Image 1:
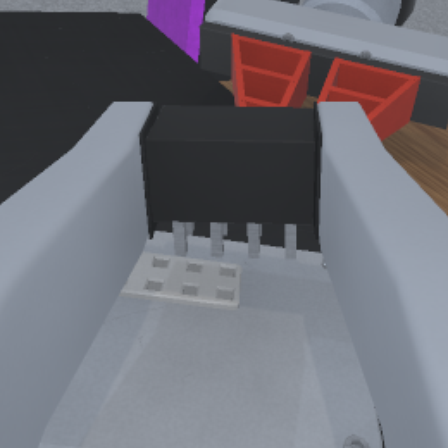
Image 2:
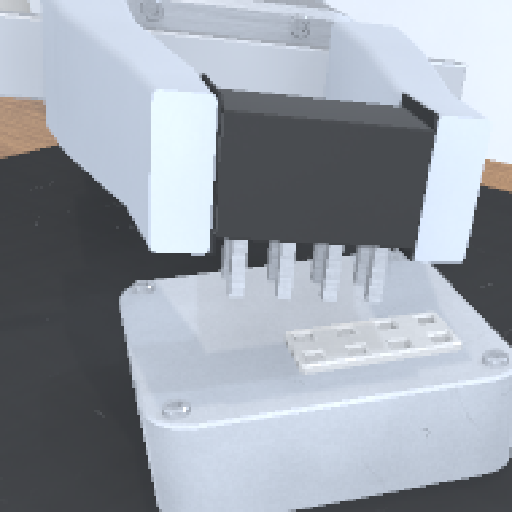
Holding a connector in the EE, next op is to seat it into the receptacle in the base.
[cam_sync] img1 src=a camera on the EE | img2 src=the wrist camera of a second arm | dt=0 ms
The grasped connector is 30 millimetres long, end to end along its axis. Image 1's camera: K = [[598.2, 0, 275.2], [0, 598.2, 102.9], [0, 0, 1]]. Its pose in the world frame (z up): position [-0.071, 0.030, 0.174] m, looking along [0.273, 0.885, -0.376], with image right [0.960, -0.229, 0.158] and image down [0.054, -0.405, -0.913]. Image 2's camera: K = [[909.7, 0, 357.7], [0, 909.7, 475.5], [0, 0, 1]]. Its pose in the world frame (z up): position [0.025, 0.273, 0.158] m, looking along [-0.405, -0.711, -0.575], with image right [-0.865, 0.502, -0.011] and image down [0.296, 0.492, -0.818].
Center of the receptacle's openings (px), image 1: [175, 275]
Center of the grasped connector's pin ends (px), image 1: [237, 243]
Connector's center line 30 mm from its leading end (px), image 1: [234, 122]
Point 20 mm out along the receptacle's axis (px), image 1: [183, 201]
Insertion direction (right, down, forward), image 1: [-0.16, 0.91, 0.38]
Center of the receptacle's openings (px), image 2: [372, 336]
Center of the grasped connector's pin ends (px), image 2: [300, 288]
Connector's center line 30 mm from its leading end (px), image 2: [320, 108]
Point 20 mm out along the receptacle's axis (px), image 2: [372, 231]
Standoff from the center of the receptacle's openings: 11 mm
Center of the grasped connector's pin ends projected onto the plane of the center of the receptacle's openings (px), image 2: [303, 346]
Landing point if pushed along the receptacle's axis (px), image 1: [231, 282]

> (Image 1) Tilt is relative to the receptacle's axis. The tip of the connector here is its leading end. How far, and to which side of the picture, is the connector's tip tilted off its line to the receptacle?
9.1° to the right

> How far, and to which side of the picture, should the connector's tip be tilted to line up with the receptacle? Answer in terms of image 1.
9.1° to the left

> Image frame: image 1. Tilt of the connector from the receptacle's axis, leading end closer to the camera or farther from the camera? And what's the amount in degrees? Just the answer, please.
Farther, 0.2°

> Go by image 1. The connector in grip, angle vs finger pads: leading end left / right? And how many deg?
0.0°

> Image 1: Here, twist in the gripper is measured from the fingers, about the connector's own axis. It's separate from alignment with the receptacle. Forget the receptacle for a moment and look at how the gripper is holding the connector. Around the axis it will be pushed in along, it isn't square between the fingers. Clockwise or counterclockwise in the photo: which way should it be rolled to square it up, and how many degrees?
counterclockwise, 2.3 degrees

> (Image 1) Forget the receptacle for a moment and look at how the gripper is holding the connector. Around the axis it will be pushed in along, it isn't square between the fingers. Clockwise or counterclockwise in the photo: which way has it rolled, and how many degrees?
clockwise, 2.3 degrees

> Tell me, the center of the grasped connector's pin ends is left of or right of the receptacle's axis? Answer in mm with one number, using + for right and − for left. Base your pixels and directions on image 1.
13

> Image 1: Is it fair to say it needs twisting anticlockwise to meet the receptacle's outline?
Yes

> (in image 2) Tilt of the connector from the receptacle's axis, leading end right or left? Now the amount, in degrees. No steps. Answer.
Left, 8.7°

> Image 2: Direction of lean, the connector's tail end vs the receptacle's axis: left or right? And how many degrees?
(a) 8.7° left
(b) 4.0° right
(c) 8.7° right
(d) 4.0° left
c
